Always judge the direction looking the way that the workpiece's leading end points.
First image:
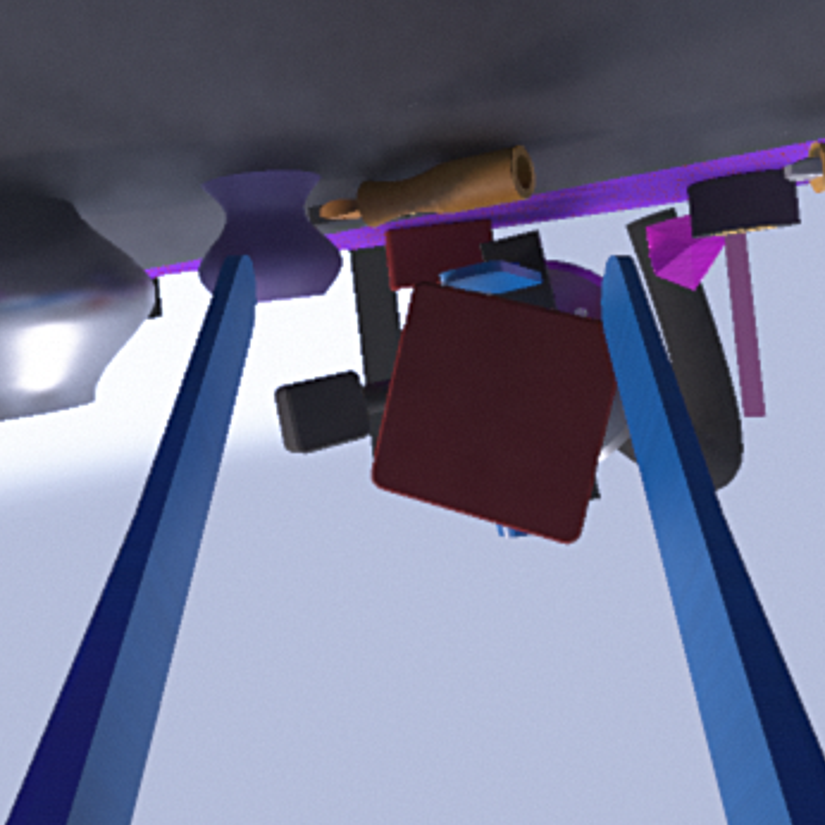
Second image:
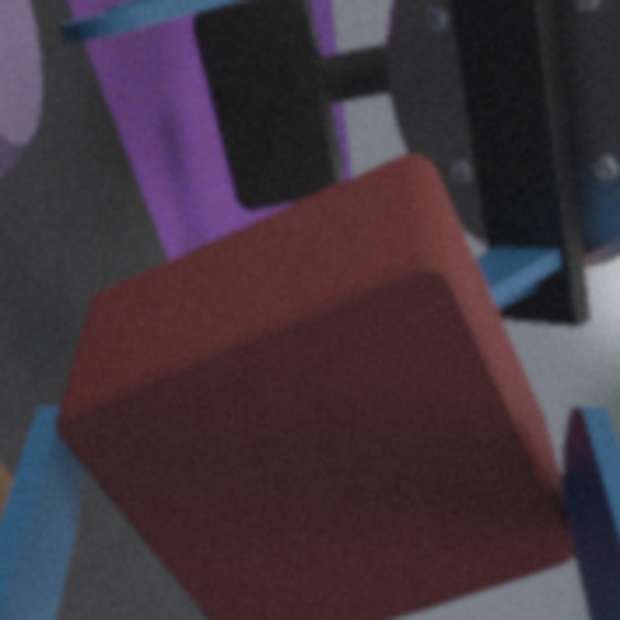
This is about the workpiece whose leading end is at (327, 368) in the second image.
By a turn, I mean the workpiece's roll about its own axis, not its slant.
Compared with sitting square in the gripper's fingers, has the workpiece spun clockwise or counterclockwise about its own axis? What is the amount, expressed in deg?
Counterclockwise, 26°

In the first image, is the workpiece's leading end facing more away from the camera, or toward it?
Toward
